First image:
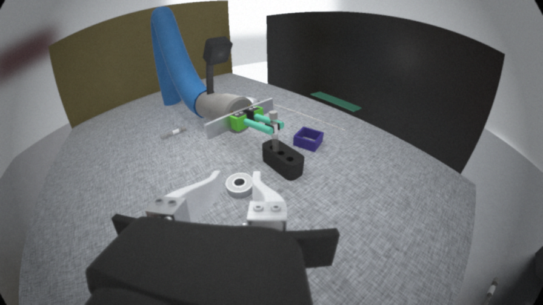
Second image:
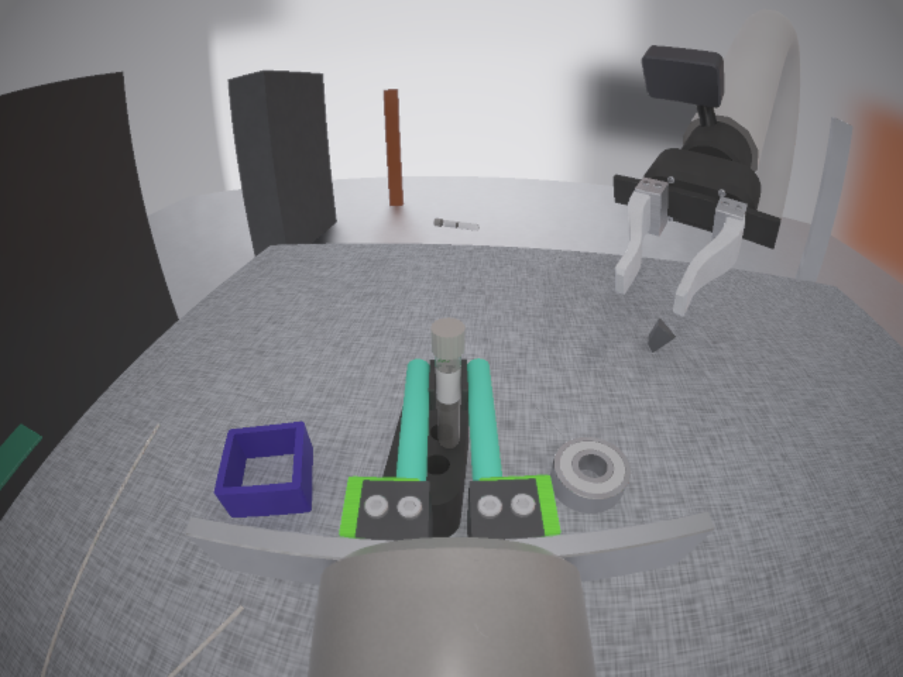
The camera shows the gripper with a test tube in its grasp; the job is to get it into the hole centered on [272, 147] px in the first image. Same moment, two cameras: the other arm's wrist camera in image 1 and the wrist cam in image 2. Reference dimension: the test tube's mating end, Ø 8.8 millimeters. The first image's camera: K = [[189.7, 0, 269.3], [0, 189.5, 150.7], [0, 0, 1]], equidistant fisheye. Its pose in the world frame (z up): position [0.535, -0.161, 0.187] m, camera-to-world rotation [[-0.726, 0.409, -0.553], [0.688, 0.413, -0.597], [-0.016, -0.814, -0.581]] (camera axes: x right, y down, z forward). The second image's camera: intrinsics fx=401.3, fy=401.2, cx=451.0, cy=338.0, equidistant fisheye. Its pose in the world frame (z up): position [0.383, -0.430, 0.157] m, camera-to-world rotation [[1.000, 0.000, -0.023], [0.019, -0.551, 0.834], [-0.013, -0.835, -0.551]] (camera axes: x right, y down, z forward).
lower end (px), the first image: (275, 151)
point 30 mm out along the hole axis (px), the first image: (272, 129)
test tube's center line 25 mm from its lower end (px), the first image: (274, 136)
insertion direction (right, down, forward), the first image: [0.02, 0.81, 0.58]
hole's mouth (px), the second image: (436, 464)
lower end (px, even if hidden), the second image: (448, 444)
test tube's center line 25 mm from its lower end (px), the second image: (448, 404)
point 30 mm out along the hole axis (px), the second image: (433, 411)
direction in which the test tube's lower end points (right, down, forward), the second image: [0.00, 0.79, 0.61]
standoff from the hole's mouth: 0.2 mm
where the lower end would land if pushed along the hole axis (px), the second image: (449, 444)
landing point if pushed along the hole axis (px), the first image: (275, 151)

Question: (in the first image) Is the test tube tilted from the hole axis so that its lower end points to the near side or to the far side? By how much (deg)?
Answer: near side, 2.5°

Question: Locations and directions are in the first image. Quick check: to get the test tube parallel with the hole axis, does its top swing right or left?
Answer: right

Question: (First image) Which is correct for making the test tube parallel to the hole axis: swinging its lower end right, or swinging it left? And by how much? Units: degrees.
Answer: left, 3.5°

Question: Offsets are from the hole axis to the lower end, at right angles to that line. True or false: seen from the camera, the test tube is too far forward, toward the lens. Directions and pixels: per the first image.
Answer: True

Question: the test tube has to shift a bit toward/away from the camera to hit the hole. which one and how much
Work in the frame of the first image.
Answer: away, 11.1 mm

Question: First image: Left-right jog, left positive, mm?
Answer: 4.3 mm

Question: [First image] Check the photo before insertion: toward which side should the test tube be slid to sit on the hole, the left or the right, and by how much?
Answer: The left, 4.3 mm

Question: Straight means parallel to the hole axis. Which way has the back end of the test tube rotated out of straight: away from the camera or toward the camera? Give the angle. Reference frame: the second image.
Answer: Toward the camera, 4.3°

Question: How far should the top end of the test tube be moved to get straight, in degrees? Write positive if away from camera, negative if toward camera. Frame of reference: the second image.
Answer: +4.3°
